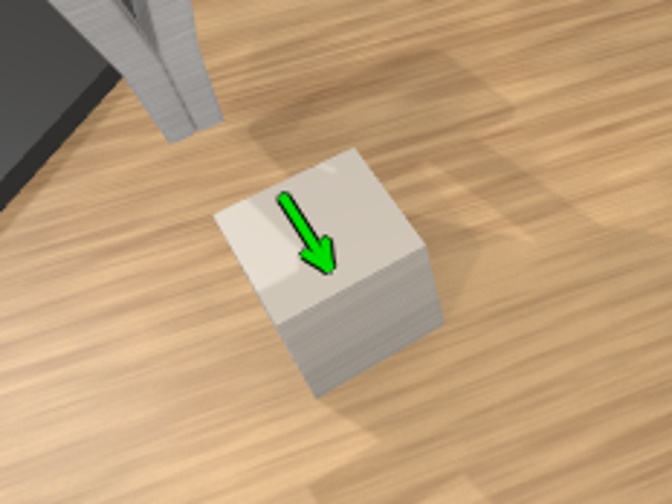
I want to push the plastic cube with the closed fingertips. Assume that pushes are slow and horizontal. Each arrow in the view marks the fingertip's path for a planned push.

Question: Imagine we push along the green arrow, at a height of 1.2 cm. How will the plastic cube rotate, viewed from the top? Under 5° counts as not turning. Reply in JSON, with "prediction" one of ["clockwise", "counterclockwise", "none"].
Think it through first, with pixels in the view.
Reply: The push goes from [283, 197] to [328, 267].
In the view, it goes mostly down.
The center of mass is at [335, 272]. Projected to the push's height, it's at [341, 288].
The push's line passes through the center of mass.
Pushing down, through the center of mass, slides it with almost no turn.
Answer: {"prediction": "none"}
